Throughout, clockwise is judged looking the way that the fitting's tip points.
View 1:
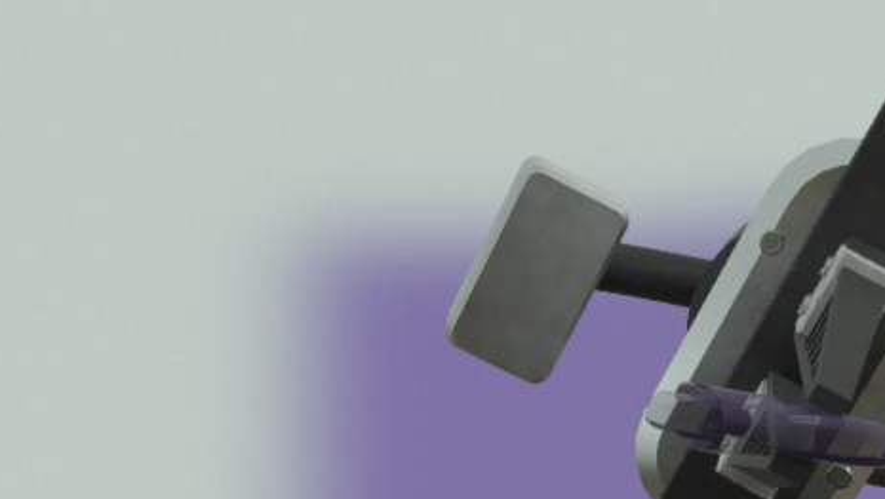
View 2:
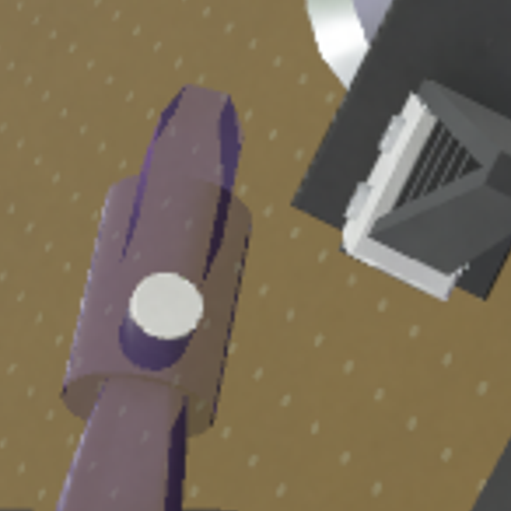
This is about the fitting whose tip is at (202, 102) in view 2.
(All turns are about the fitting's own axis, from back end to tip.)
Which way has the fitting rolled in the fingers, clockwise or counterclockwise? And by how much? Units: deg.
16° clockwise
